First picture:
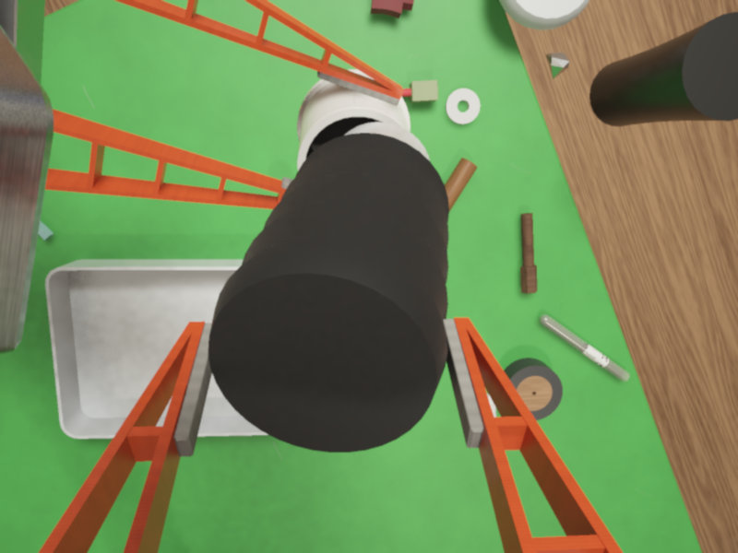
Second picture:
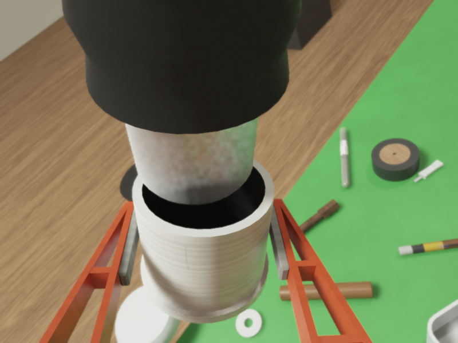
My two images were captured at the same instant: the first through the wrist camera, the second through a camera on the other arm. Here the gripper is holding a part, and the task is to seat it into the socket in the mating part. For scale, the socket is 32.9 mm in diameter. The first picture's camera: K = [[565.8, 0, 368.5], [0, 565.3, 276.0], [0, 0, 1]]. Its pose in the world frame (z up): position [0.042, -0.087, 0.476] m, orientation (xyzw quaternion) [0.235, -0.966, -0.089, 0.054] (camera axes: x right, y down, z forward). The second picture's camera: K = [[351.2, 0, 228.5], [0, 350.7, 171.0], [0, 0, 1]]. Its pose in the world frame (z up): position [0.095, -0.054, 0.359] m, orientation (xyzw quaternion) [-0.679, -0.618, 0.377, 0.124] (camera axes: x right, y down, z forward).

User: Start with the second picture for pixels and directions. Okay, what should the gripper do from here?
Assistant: Tilt the part's back end 11.5° further from the camera, pivoting on its tip. Shift the part 2 mm to the right and 7 mm nearer to the camera. Then push it straight in.
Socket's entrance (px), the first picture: (357, 166)
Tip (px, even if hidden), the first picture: (380, 171)
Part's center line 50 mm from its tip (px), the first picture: (357, 247)
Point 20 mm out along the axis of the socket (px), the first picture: (360, 197)
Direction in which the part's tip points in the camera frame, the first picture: [0.12, -0.52, 0.85]
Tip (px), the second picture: (195, 160)
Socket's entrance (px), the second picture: (204, 184)
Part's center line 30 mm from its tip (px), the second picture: (189, 64)
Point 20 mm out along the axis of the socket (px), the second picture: (203, 118)
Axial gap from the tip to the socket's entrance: 3 mm
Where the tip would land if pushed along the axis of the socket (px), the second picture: (195, 169)
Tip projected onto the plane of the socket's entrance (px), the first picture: (379, 167)
